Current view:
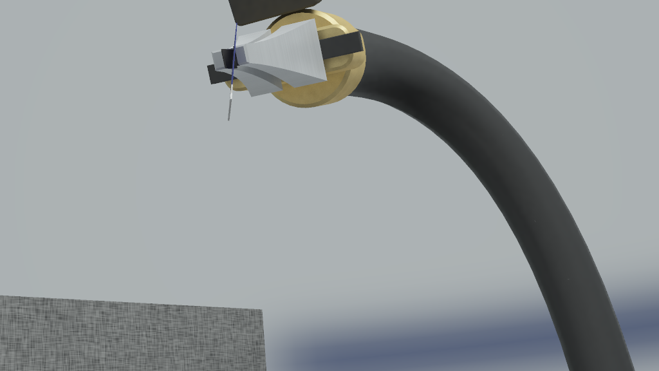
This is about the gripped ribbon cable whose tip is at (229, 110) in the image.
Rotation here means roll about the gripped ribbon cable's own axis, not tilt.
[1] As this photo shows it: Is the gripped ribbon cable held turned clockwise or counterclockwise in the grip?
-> Clockwise
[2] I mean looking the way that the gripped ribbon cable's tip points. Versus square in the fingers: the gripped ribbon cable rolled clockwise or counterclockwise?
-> Counterclockwise
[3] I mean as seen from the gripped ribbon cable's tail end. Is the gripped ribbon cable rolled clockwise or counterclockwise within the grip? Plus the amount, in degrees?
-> Counterclockwise, 28°
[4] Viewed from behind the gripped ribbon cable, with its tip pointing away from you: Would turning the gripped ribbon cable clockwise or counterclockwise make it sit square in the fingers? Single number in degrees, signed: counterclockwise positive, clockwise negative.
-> -28
